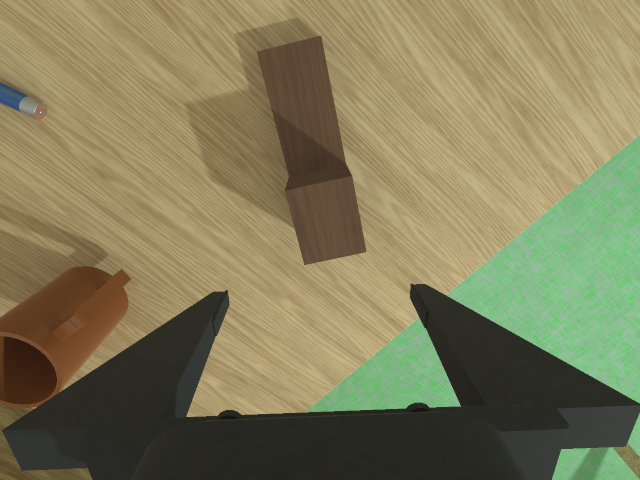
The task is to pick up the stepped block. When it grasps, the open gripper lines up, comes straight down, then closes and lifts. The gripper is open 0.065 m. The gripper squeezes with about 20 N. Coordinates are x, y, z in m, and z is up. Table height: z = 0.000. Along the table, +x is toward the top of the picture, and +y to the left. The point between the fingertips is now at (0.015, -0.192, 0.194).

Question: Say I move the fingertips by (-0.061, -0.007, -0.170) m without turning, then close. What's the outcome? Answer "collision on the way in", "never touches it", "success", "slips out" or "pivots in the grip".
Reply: never touches it
